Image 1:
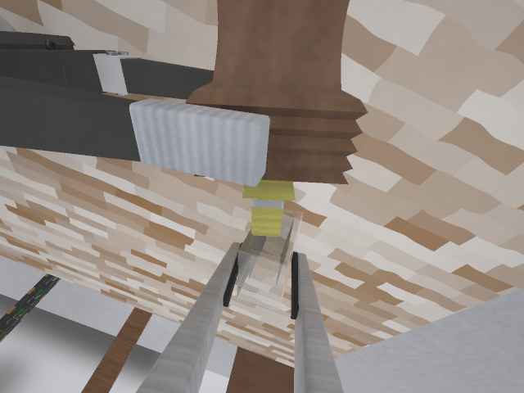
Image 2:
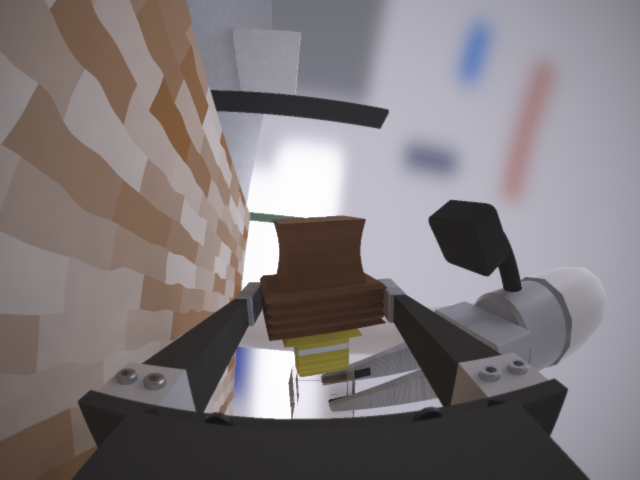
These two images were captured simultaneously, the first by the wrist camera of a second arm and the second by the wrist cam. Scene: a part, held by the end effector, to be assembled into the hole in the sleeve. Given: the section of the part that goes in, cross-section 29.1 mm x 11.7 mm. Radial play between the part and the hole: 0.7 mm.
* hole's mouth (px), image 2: (321, 373)
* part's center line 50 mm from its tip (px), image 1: (274, 94)
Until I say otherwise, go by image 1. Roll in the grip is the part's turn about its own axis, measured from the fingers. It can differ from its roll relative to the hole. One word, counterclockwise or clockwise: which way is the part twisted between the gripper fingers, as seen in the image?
counterclockwise
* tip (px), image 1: (266, 215)
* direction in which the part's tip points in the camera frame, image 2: [0.04, 0.99, 0.14]
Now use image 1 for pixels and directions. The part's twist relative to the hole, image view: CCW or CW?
CCW
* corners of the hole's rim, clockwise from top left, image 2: (297, 367), (347, 367), (348, 378), (295, 379)
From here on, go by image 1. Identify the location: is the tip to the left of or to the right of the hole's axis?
left
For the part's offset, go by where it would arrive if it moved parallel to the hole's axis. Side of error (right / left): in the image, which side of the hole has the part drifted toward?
Left
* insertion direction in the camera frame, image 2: [0.02, 0.99, 0.11]
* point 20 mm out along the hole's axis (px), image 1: (279, 191)
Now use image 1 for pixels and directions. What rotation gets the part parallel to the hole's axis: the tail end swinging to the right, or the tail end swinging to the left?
right
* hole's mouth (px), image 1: (274, 228)
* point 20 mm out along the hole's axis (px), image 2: (321, 343)
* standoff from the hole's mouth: 6.3 mm
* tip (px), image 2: (322, 368)
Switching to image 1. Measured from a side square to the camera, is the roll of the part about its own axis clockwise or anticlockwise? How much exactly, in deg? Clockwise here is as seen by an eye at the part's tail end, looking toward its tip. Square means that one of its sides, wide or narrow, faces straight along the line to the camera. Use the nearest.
anticlockwise, 1.5°
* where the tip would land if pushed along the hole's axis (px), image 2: (322, 377)
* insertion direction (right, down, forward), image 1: [-0.07, 0.84, 0.54]
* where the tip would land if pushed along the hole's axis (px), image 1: (264, 226)
